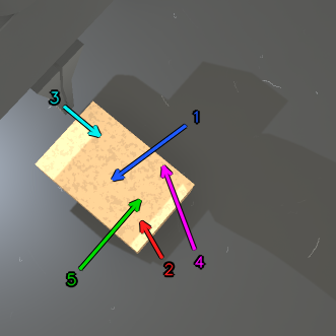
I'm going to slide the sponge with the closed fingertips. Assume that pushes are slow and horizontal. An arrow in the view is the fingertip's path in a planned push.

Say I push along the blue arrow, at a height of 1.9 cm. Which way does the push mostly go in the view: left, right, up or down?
left

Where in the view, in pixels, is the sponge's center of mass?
(115, 178)

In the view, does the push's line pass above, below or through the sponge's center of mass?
Through it

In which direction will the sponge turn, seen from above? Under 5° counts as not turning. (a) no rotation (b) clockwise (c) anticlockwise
a
